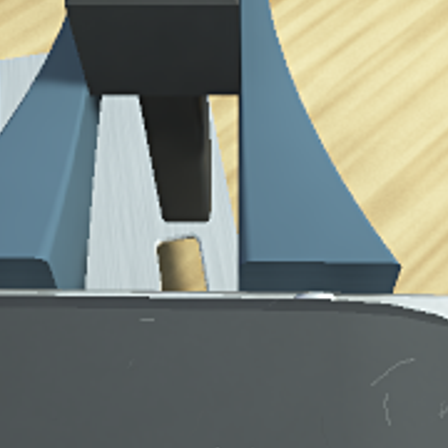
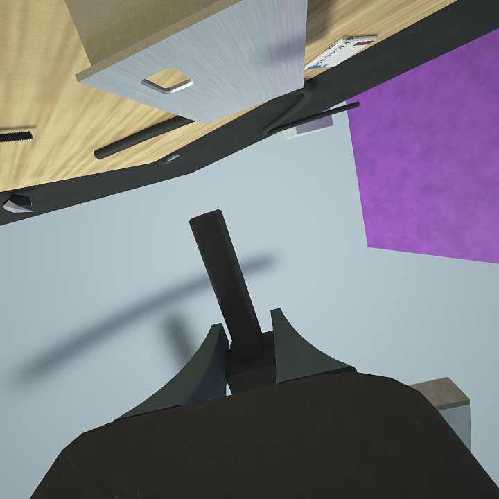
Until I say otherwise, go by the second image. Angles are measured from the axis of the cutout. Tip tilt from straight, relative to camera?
5° away from the camera.
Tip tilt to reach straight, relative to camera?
5° toward the camera.
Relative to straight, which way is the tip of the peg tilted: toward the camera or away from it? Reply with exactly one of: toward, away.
away
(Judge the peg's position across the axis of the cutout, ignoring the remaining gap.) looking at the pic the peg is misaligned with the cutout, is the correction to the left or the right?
to the right
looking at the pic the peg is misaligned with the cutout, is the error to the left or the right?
to the left
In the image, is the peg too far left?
Yes
